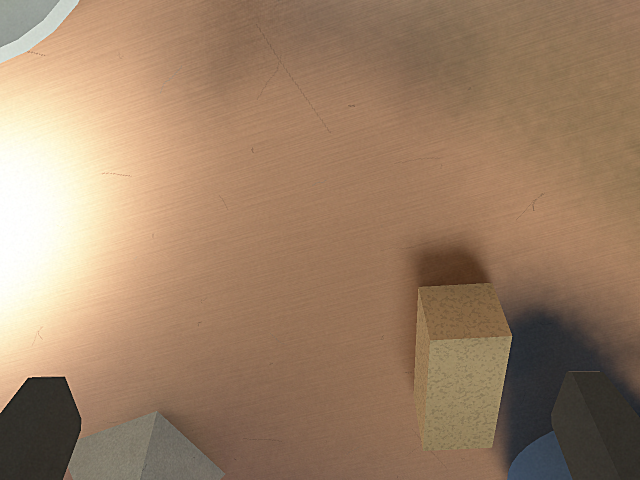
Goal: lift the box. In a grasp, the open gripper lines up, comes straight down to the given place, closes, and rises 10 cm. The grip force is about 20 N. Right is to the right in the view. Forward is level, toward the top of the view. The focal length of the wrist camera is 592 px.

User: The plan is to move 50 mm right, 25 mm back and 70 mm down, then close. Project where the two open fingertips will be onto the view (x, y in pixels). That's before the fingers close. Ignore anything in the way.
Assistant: [310, 275] and [620, 272]

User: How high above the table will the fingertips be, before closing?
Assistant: 9 mm

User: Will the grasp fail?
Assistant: Yes

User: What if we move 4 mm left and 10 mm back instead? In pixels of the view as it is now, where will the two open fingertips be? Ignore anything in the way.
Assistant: [67, 426] and [531, 422]
